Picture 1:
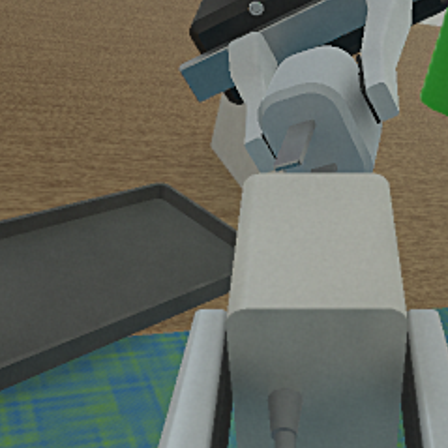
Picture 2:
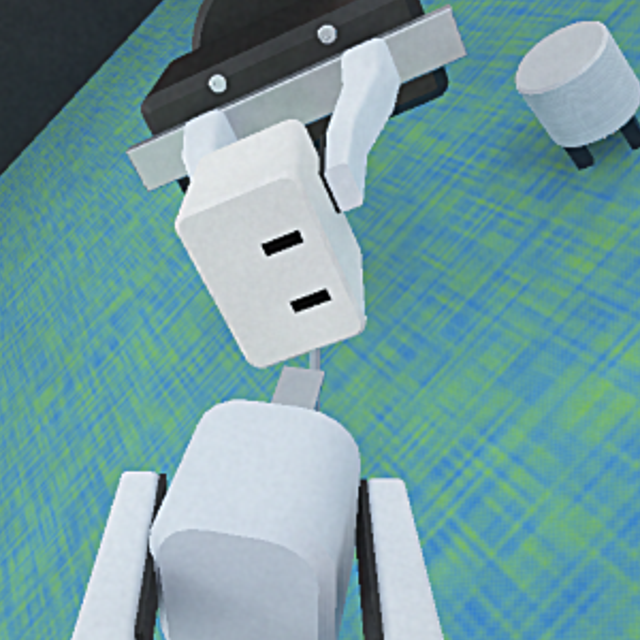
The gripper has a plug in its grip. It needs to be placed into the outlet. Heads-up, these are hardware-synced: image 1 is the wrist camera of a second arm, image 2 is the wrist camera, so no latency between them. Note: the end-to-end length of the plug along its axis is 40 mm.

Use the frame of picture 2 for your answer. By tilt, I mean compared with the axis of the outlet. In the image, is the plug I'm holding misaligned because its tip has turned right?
Yes

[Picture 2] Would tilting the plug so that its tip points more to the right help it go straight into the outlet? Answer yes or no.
no

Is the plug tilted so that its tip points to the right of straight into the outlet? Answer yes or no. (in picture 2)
yes

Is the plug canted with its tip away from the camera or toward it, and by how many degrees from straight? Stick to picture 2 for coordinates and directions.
Tip toward the camera, 5°

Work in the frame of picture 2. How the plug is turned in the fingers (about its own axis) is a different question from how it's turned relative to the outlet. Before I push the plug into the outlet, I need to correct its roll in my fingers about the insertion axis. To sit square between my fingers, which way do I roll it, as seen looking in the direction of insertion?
Clockwise

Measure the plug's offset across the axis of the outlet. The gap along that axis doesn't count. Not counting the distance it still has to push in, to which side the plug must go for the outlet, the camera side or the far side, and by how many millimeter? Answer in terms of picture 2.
To the camera side, 7.6 mm.

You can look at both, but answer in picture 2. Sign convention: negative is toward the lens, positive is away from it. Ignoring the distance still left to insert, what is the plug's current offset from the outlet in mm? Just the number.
7.6

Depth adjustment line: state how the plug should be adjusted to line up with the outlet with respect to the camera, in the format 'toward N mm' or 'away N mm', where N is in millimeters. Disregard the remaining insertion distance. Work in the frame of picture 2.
toward 7.6 mm

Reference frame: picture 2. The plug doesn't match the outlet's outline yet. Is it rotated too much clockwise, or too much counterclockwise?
It's rotated too much clockwise.

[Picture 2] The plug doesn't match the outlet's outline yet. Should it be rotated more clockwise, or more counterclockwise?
It should be rotated more counterclockwise.

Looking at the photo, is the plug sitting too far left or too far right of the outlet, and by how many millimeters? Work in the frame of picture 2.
Too far right, 2.7 mm

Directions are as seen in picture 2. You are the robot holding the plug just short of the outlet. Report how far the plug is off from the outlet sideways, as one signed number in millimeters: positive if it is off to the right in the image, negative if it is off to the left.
+2.7 mm
